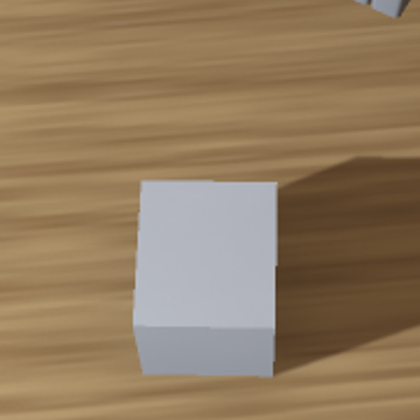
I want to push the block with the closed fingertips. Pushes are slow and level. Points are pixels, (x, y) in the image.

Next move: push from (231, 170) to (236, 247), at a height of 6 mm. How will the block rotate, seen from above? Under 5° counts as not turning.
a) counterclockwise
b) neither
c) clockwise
c
